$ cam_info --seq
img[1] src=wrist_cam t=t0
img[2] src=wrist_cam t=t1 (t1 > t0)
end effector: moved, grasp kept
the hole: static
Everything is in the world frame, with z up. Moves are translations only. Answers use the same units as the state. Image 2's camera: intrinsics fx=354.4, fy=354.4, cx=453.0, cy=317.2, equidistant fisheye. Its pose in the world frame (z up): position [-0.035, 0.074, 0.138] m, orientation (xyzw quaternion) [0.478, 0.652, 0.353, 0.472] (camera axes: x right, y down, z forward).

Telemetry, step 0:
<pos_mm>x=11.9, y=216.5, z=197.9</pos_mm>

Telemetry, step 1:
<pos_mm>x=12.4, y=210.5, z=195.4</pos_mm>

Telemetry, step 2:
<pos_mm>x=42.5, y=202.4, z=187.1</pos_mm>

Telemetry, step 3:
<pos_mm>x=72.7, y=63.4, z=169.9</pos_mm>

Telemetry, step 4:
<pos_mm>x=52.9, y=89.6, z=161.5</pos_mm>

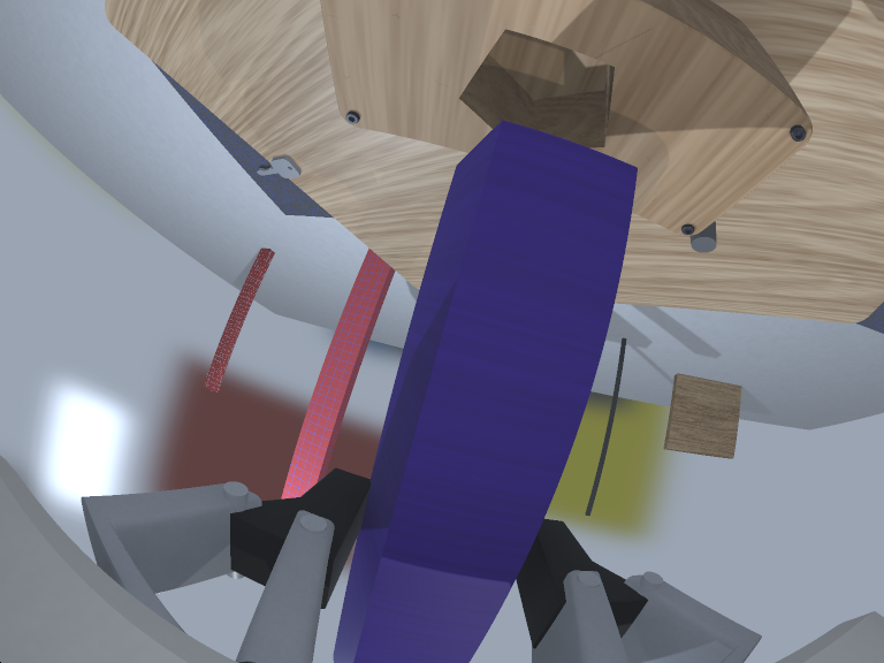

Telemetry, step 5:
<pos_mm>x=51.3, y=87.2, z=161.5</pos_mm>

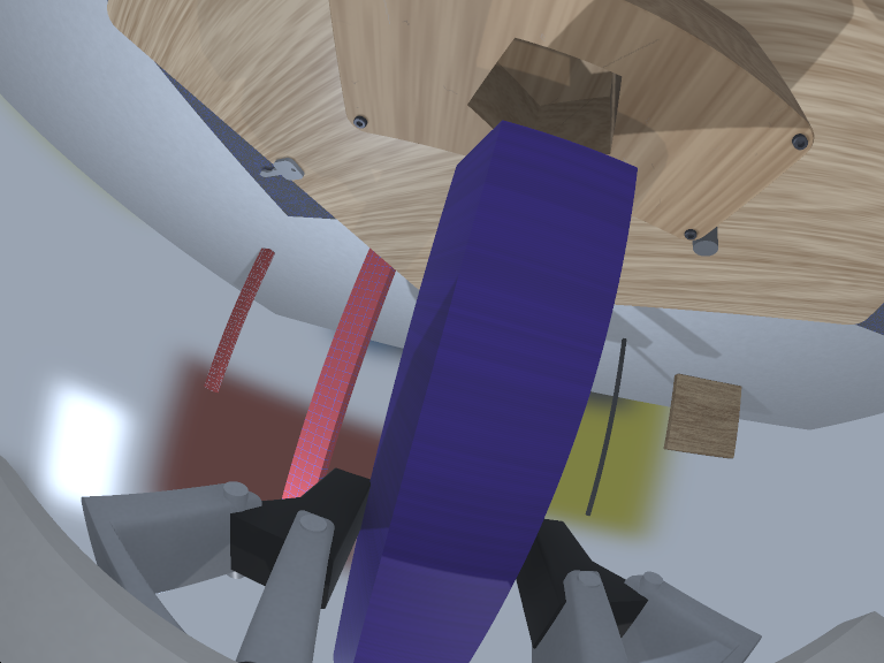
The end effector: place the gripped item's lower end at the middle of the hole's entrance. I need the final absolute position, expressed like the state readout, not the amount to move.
x=52.0, y=84.2, z=136.4
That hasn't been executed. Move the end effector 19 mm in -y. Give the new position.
x=51.3, y=68.2, z=161.5
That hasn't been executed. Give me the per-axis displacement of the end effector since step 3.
x=-21.4, y=23.8, z=-8.4
